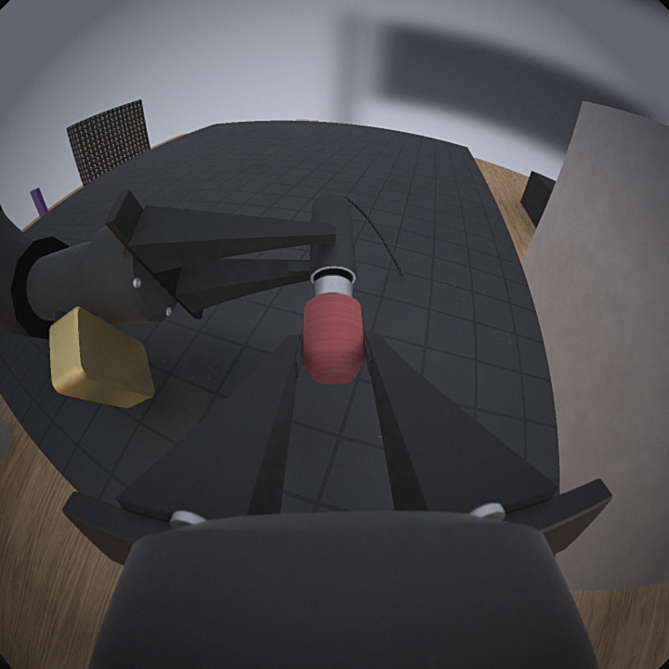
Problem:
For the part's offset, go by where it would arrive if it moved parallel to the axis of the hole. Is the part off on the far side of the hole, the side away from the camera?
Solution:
No
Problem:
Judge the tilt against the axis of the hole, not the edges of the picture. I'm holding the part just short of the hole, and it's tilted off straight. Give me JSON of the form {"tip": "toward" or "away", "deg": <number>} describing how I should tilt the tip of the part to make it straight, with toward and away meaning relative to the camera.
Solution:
{"tip": "toward", "deg": 5}
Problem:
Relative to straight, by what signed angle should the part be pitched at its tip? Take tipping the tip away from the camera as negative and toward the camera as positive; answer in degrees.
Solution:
+5°
